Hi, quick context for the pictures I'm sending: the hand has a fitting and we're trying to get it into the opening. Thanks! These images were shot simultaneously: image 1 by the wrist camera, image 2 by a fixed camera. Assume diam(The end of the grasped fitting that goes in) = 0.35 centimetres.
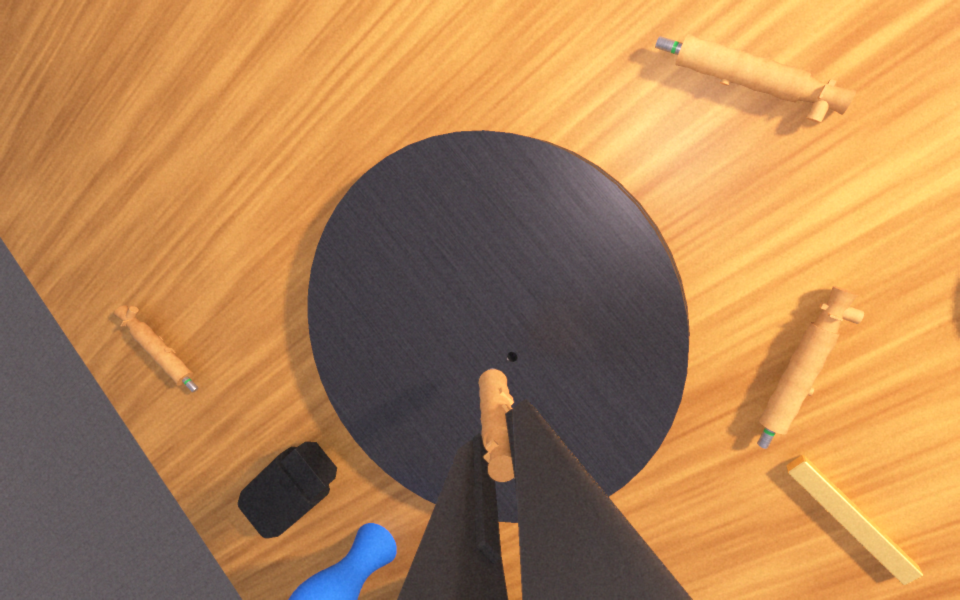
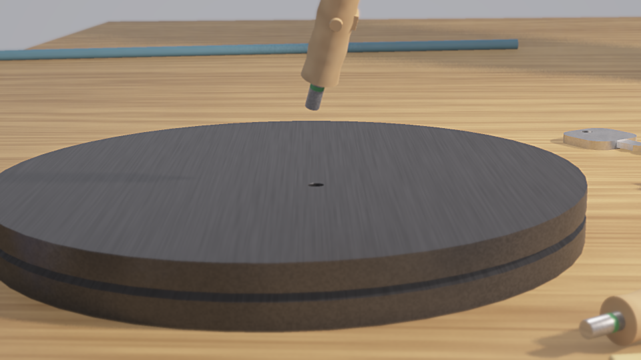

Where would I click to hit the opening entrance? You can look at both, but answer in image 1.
[512, 356]
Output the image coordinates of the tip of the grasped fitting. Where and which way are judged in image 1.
[491, 372]
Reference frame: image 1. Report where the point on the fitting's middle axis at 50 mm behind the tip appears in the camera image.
[501, 453]
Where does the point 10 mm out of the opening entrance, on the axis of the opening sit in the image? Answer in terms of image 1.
[503, 365]
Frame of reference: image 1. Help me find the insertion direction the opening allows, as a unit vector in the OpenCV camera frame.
[0.35, -0.22, 0.91]
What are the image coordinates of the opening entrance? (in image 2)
[315, 184]
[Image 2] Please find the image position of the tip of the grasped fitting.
[311, 107]
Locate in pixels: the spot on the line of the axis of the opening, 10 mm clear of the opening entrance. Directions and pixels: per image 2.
[315, 144]
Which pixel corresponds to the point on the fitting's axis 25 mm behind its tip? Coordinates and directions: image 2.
[337, 10]
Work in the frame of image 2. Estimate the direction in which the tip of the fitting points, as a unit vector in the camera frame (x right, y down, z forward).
[-0.23, 0.83, 0.50]
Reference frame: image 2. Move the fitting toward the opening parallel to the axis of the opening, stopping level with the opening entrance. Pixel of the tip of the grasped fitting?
[313, 183]
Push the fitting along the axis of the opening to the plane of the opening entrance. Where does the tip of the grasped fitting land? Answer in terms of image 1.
[509, 355]
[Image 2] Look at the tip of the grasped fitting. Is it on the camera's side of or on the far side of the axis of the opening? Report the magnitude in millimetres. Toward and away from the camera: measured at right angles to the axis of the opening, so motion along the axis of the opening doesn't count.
far side, 1 mm
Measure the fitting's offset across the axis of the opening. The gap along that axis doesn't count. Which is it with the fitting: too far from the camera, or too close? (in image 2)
Too far from the camera, 1 mm.
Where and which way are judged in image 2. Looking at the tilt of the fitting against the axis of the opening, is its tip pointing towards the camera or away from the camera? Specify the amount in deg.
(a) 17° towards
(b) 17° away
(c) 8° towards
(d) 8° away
b
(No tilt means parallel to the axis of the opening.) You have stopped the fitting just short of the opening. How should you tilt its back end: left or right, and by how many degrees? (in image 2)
Left, 14°
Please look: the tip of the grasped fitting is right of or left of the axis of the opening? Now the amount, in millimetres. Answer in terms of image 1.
left, 1 mm
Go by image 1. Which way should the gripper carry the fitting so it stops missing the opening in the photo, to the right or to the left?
It should carry it to the right.
